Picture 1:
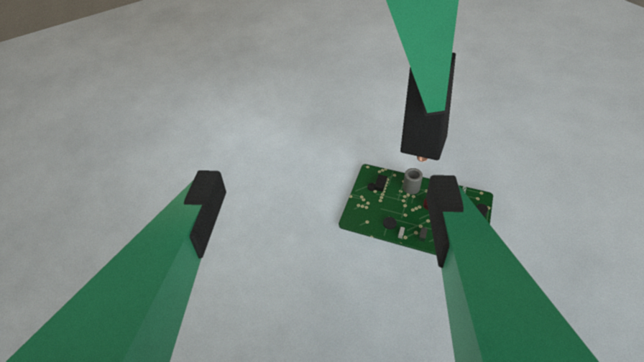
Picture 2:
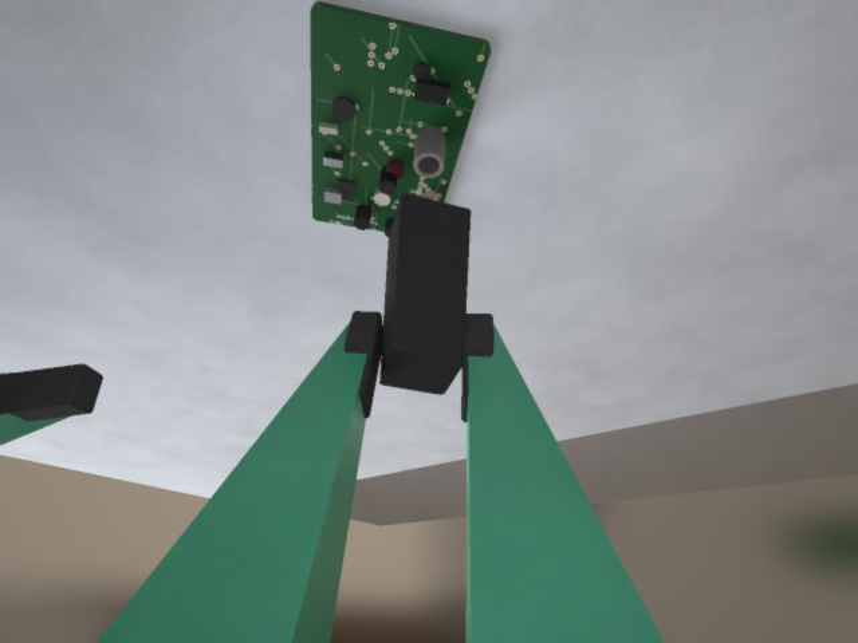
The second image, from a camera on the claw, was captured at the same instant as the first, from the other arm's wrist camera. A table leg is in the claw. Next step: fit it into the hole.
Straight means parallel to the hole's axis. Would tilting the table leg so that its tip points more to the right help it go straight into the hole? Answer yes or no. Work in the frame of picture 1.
no
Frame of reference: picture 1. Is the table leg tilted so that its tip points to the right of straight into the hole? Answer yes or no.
yes
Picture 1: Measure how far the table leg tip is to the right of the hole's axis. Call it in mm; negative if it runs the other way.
3
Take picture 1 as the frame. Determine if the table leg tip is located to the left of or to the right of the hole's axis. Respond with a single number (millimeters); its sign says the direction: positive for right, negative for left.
3
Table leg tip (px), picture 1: (422, 158)
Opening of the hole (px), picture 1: (413, 174)
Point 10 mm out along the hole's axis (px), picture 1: (416, 162)
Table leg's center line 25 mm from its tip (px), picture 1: (426, 124)
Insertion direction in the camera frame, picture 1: [0.06, 0.64, 0.77]
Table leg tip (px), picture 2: (429, 202)
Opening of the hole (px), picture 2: (429, 166)
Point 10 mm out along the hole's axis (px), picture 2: (428, 187)
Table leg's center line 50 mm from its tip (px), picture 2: (422, 333)
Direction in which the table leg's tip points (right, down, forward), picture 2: [0.05, -0.80, 0.60]
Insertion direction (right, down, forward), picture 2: [0.04, -0.84, 0.54]
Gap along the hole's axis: 13 mm
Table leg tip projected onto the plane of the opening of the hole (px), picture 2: (430, 173)
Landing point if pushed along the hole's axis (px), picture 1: (419, 173)
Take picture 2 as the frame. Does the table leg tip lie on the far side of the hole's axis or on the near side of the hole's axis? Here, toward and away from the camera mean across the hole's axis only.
Far side
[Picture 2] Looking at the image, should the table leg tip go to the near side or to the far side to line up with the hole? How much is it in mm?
Near side, 3 mm
